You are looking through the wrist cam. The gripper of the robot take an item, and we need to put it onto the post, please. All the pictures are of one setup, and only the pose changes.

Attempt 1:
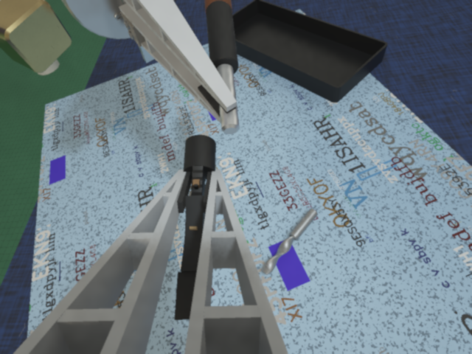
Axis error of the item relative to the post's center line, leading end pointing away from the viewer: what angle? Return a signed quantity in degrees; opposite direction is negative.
6

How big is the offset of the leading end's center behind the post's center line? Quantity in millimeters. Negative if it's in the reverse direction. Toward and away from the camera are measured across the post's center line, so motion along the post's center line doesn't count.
5

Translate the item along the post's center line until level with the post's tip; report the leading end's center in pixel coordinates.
(200, 137)

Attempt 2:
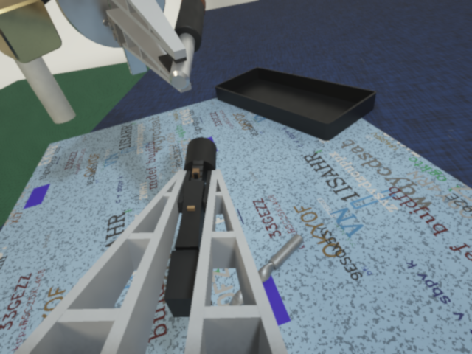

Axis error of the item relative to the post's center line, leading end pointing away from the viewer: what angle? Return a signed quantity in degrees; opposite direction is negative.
5

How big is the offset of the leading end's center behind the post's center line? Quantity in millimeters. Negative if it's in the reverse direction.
31

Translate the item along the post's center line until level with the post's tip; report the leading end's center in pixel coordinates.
(203, 133)

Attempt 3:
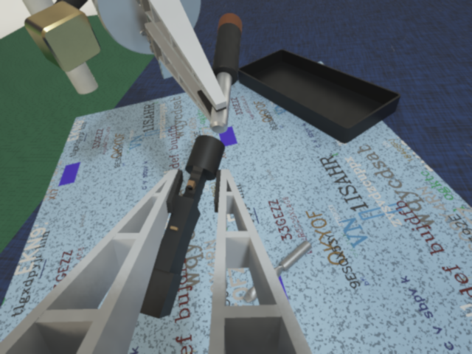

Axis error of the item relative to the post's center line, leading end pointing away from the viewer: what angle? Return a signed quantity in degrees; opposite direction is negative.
-8

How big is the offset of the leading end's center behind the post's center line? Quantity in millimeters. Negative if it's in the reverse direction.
2

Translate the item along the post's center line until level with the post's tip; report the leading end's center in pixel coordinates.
(212, 131)

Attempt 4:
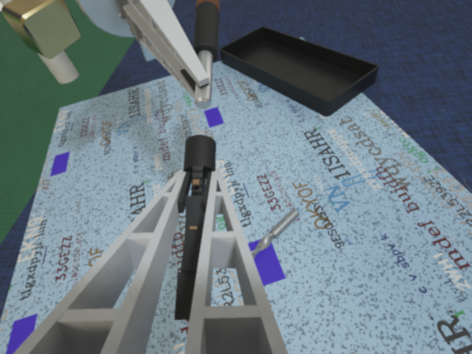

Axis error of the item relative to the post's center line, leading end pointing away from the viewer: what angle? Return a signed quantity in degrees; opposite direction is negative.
0

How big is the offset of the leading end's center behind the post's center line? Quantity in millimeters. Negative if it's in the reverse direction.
0

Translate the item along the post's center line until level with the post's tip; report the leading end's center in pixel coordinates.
(202, 105)
